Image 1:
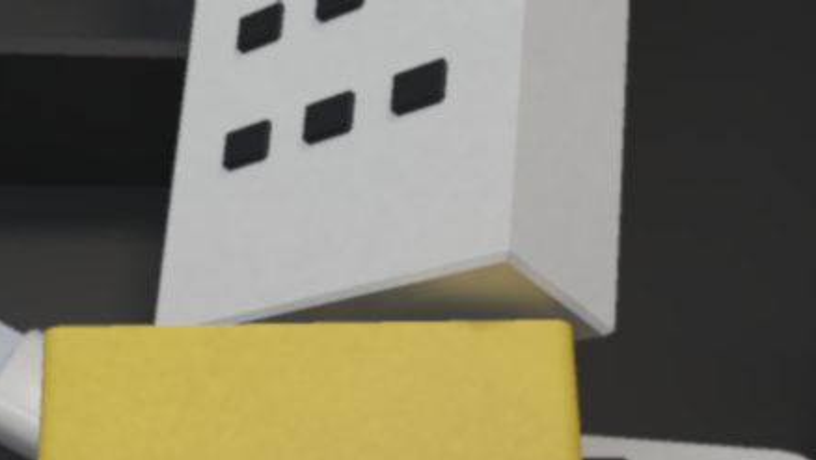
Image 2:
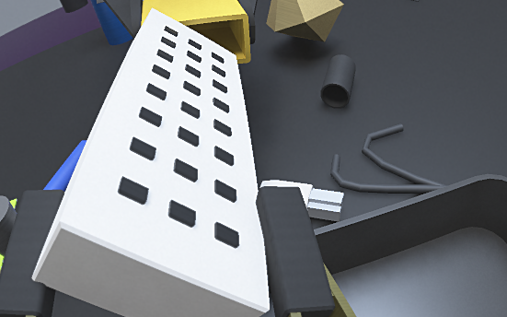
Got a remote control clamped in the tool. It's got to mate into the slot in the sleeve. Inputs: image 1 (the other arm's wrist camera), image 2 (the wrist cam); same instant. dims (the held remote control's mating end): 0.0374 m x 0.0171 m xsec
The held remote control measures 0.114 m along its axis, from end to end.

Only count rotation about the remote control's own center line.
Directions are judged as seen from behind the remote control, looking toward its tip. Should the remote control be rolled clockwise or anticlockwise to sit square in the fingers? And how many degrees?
30° anticlockwise

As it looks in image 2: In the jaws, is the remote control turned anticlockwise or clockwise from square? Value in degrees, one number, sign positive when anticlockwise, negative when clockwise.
-30
